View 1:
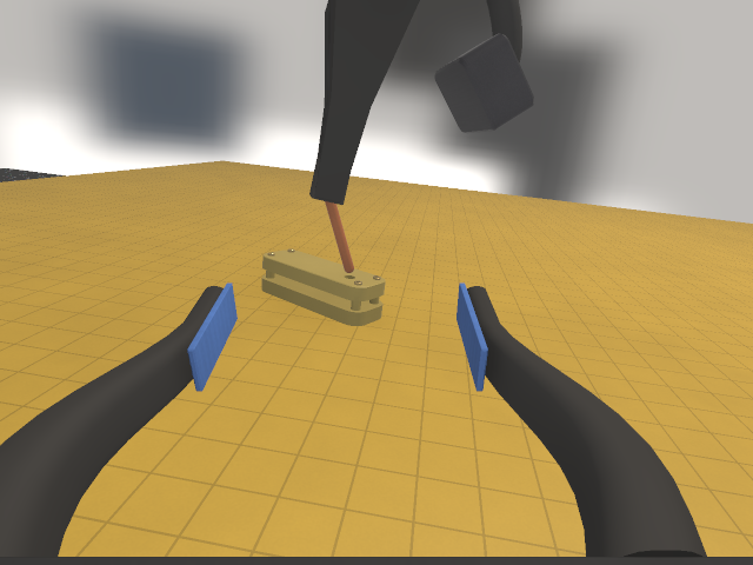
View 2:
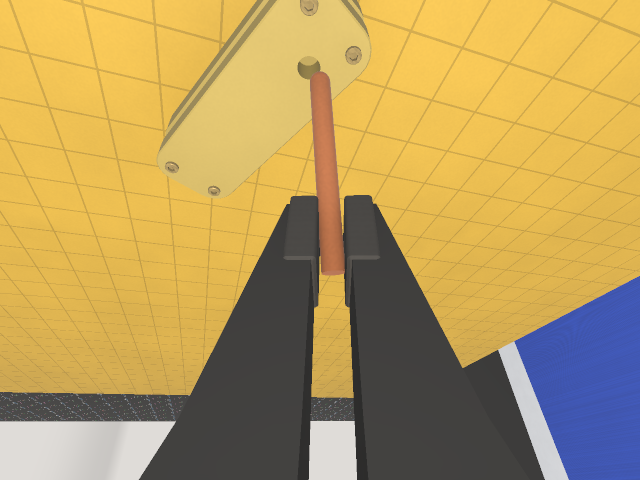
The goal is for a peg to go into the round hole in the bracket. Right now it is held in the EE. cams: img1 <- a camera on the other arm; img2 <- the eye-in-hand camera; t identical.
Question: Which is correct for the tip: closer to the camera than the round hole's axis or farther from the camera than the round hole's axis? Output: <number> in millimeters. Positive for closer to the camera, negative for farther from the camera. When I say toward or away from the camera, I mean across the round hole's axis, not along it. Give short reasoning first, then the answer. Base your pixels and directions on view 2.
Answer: View 2: tip at (319, 74), round hole at (308, 68)
View 1: tip at (350, 272), round hole at (349, 277)
Let g be the gap along the axis, d the offset away from view 2's camera, and s the offset to the right in view 2
s ≈ 2.6 mm
In view 2 it looks 1.6 mm out along the axis: 0.44 g + 0.9 d - 0.03 s = 1.6
In view 1 it looks 2.3 mm out along the axis: 0.96 g - 0.05 d - 0.28 s = 2.3
Solving: g = 3.2 mm, d = 0.3 mm
So: -0.3
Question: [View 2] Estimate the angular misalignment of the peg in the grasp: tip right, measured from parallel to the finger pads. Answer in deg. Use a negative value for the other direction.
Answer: -4
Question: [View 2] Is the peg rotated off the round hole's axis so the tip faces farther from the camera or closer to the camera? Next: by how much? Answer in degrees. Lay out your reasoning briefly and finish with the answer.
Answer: Tip at (319, 74)
50 mm back along its center line: (333, 266)
If it were straight, that would be at (332, 225)
The difference has a component of 53.3 px farther from the camera
At about 3.08 px/mm, that's 53.3 / 3.08 = 17.3 mm
Its rear end leans asin(17.3 / 50) = 20° that way, so its tip points closer to the camera
So: 20 degrees closer
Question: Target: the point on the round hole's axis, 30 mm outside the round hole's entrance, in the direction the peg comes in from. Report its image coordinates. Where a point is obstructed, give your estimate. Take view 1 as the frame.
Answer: (354, 220)
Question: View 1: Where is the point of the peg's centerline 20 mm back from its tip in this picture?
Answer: (340, 236)
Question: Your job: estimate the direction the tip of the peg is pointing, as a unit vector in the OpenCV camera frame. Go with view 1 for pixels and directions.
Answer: [0.24, 0.91, 0.35]
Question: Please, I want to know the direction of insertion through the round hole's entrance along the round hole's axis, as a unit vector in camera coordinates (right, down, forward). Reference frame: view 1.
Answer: [-0.10, 0.95, 0.29]
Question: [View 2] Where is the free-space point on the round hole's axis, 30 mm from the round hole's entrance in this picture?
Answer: (312, 139)
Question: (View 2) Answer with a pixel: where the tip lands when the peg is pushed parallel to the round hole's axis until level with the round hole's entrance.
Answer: (318, 68)
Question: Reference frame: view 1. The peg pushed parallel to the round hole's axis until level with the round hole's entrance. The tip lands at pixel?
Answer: (349, 278)
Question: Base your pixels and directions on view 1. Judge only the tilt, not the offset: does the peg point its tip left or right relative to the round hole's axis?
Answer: right
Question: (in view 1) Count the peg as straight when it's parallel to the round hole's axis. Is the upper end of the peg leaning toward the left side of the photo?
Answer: Yes
